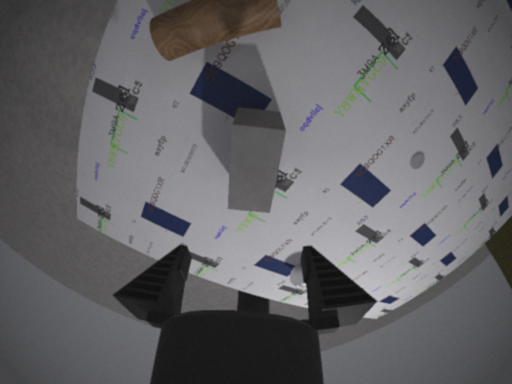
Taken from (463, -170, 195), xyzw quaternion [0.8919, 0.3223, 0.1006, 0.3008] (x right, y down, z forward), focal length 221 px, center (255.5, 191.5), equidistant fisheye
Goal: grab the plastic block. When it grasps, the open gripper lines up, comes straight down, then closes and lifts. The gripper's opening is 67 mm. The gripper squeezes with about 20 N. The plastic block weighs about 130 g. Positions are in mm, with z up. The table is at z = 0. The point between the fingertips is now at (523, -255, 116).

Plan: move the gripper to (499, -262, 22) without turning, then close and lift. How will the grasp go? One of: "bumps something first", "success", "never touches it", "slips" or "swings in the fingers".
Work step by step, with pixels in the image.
Open fingertips: (189, 160) and (262, 159)
Their height above the table: 22 mm
Way in: a finger hits the plastic block at (264, 167).
Answer: bumps something first

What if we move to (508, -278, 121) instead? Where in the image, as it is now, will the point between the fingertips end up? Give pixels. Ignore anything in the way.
(202, 265)

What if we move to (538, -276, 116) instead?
(244, 275)

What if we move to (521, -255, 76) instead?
(245, 208)
